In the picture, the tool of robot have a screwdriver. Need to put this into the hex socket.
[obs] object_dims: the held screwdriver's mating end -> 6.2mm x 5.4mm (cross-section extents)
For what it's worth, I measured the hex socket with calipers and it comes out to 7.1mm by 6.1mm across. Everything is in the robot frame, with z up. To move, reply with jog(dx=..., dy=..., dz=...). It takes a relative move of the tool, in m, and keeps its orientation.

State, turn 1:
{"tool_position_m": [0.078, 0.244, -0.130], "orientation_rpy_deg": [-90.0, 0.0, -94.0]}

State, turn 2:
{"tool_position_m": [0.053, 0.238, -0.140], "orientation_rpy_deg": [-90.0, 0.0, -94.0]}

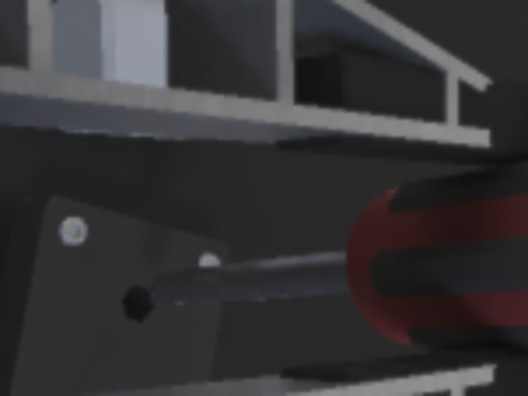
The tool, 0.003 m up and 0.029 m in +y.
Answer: jog(dx=0.000, dy=0.029, dz=0.003)
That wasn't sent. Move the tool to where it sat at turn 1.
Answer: jog(dx=0.025, dy=0.006, dz=0.010)
